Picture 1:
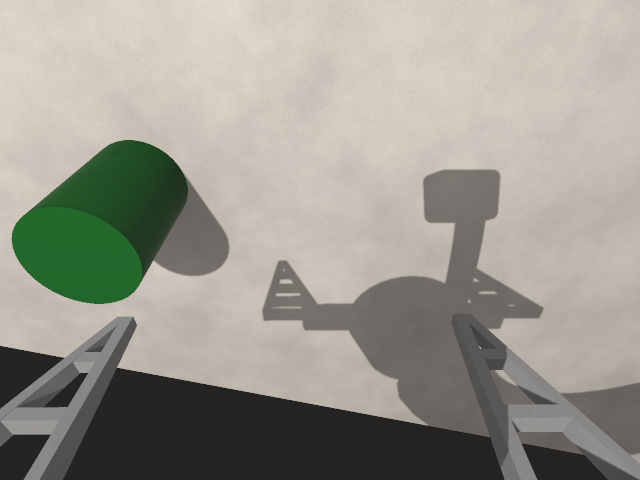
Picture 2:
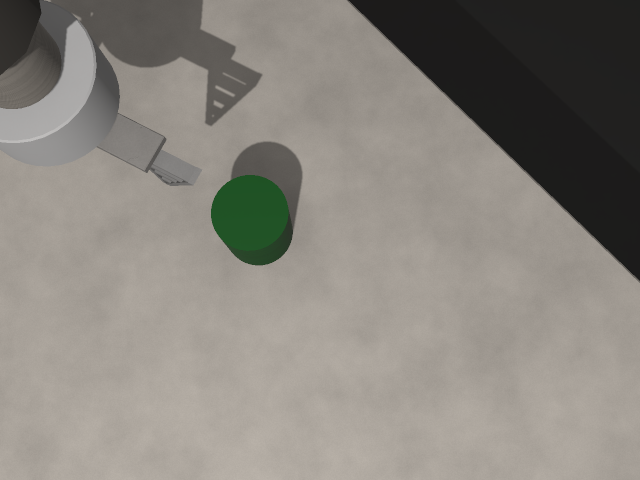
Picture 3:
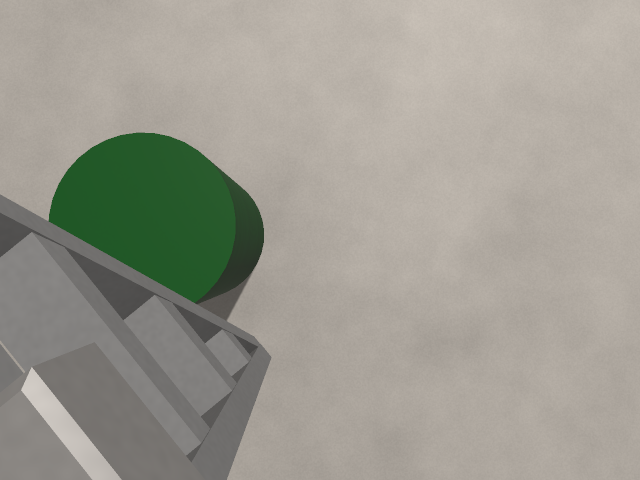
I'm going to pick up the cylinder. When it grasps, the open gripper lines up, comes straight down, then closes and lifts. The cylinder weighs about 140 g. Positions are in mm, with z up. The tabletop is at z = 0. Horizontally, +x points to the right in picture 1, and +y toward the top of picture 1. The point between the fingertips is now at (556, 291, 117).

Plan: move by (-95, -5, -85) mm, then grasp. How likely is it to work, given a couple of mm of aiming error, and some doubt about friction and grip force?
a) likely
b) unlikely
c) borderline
a

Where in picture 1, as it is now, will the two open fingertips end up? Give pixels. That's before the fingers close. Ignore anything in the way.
(14, 199) and (208, 196)

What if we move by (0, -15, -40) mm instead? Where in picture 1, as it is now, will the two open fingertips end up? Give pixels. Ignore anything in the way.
(183, 273) and (418, 270)

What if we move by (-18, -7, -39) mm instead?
(134, 260) and (376, 257)

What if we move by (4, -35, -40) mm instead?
(200, 308) and (419, 306)
